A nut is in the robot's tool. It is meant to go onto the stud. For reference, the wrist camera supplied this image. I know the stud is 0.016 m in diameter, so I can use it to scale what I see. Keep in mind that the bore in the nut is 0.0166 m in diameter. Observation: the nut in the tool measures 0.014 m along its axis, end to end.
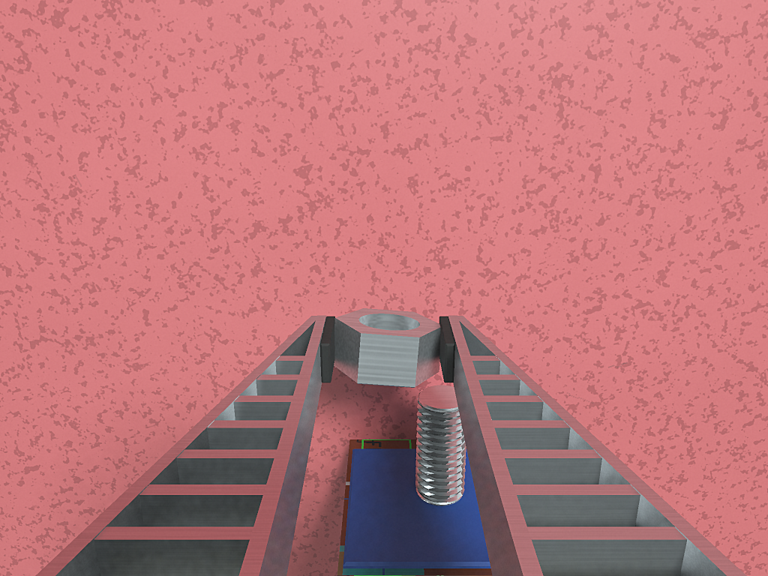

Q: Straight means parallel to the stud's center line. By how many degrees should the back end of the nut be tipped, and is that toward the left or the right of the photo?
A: 4°, toward the left.
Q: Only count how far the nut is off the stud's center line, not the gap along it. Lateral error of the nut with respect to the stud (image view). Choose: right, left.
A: Left
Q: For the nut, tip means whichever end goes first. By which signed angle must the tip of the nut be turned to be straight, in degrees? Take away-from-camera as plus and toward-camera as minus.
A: +8°
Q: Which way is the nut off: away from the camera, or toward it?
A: toward
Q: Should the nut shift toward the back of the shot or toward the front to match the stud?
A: Toward the back
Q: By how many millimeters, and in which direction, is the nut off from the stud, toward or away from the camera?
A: 14.8 mm toward the camera
